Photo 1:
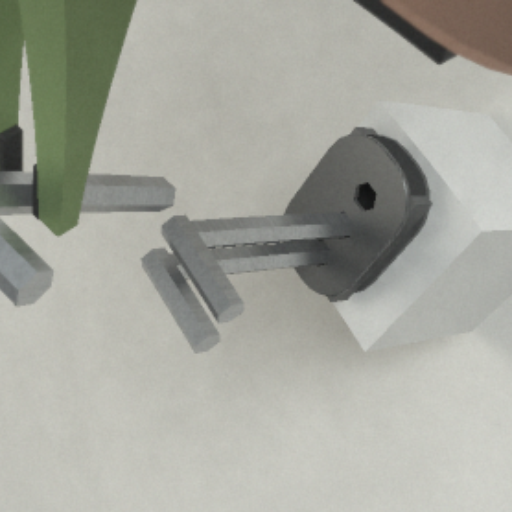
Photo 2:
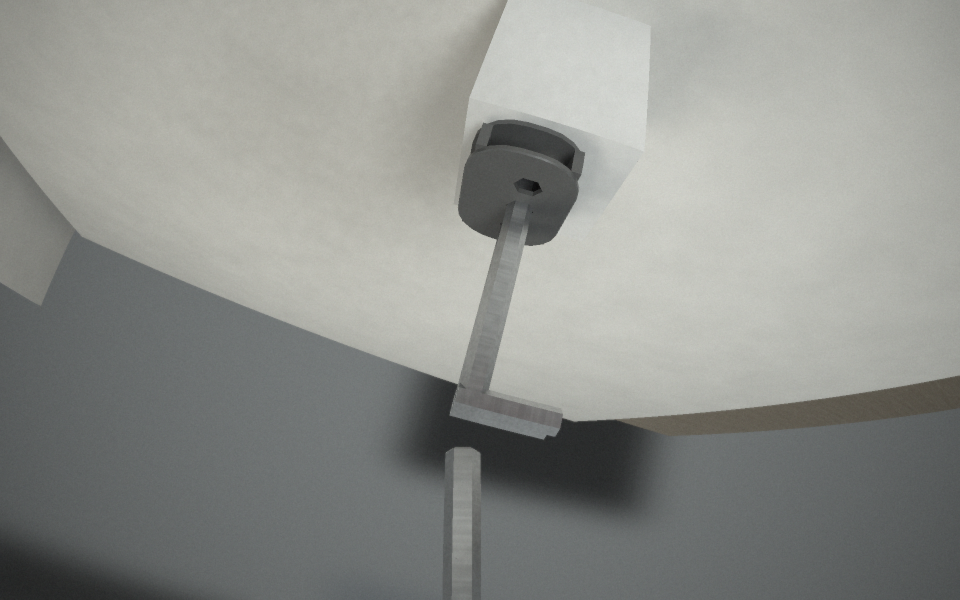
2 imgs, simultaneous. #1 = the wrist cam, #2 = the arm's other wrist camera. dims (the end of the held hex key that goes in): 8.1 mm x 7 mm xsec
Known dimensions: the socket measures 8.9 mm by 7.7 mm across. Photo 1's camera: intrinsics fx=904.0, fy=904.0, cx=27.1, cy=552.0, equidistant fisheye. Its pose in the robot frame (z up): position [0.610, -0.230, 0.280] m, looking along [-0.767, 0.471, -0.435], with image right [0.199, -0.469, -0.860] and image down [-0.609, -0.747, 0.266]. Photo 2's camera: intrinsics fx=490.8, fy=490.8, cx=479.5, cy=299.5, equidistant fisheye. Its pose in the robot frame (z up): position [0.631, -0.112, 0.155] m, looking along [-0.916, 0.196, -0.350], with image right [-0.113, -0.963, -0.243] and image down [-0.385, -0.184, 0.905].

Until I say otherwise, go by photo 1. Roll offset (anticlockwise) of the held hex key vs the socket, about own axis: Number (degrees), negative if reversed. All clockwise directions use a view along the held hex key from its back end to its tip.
+7

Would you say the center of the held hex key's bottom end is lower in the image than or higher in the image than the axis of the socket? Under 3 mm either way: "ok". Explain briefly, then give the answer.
Tip at (162,194), socket at (364,196)
Gap along the axis ≈ 75.9 mm
Pushed straight in, it lands at (372,188)
Its miss has a component of 8.2 px toward the top of the picture
Scale that way ≈ 3.5 px/mm
Offset = 8.2 / 3.5 = 2.3 mm
So: ok

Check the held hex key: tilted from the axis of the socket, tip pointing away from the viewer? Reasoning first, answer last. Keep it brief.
If it were straight, the held hex key would be seen about 51° from end-on
It's seen about 31° from end-on
Its back end leans 51 - 31 = 20° toward the viewer, so its tip points away from the viewer
So: yes

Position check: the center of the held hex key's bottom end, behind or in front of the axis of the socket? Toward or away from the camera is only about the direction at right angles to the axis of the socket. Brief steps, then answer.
Photo 1: tip at (162,194), socket at (364,196)
Photo 2: tip at (463,451), socket at (527,187)
Let g be the gap along the axis, d the offset away from photo 1's camera, and s the offset downward in photo 1
s ≈ -2.4 mm
In photo 1 it looks 45.4 mm out along the axis: 0.63 g + 0.78 d + 0.01 s = 45.4
In photo 2 it looks 0.5 mm across the axis (right is positive): -0.72 d + 0.7 s = 0.5
Solving: g = 75.9 mm, d = -3.0 mm
So: in front

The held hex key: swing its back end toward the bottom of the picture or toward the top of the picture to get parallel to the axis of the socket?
down

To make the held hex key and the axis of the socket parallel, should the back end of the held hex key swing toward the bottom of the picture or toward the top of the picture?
down
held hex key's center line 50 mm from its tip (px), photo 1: (21,193)
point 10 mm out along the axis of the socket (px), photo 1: (342,197)
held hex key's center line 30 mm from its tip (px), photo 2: (461,581)
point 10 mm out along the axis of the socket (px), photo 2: (520,215)
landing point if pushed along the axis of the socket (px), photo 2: (531,180)

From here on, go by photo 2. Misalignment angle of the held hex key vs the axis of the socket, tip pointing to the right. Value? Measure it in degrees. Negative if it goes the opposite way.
-13
